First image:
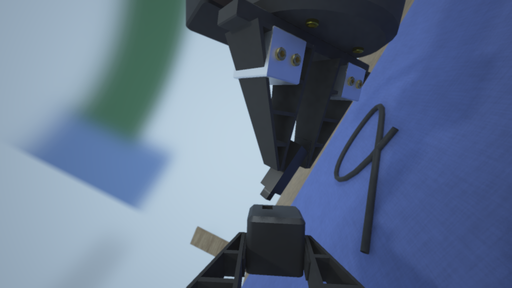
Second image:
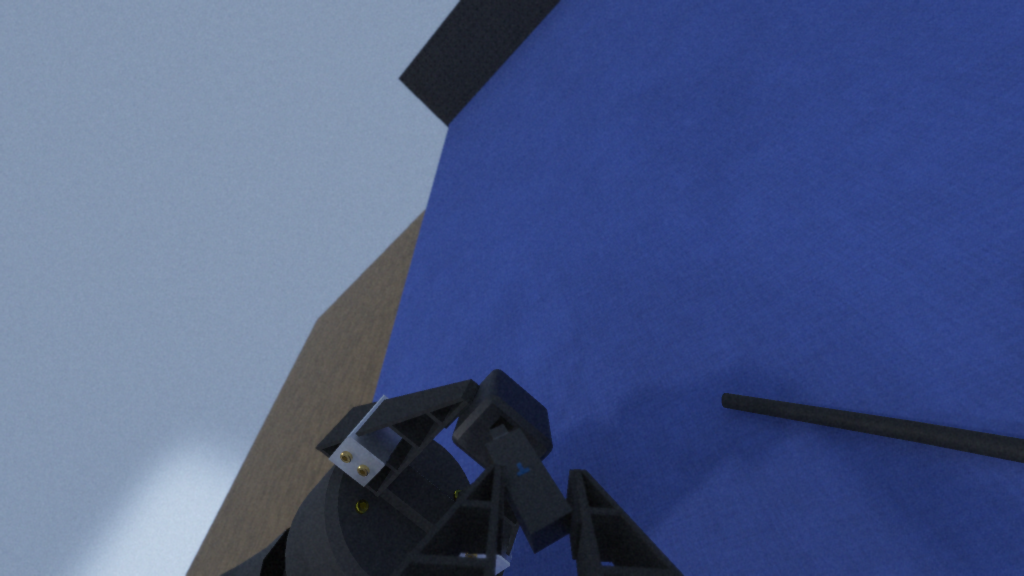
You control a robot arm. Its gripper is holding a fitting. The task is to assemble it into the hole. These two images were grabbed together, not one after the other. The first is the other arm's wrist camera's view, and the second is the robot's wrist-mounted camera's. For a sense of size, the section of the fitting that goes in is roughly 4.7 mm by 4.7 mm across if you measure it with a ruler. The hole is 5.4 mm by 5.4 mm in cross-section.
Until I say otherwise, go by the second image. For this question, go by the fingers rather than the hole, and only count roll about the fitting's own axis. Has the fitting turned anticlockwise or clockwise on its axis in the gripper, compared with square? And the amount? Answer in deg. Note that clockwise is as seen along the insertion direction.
Anticlockwise, 10 degrees

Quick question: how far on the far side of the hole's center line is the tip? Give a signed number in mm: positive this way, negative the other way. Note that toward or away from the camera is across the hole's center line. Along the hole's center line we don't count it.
-1

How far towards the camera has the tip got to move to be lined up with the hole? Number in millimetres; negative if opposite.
-1

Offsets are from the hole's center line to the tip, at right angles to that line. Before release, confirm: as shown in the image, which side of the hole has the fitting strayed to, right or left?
Left

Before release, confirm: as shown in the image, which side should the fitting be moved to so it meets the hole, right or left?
Right

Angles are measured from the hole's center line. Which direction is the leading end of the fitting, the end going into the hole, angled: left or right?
left

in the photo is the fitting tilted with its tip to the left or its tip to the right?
left

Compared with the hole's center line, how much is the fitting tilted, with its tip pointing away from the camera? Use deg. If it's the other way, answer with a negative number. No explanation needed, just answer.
-16

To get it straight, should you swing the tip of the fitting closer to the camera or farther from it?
farther
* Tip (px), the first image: x=264, y=197
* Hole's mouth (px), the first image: x=267, y=207
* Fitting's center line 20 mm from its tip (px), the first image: x=285, y=166
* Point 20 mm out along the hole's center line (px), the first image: x=268, y=169
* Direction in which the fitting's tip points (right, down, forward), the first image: [-0.56, 0.83, -0.03]
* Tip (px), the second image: x=497, y=432
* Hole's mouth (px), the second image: x=501, y=427
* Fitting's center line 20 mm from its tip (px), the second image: x=527, y=487
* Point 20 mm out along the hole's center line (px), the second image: x=498, y=464
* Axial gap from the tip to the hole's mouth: 5 mm
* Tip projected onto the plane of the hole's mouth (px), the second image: x=498, y=424
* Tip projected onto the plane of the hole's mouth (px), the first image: x=264, y=207
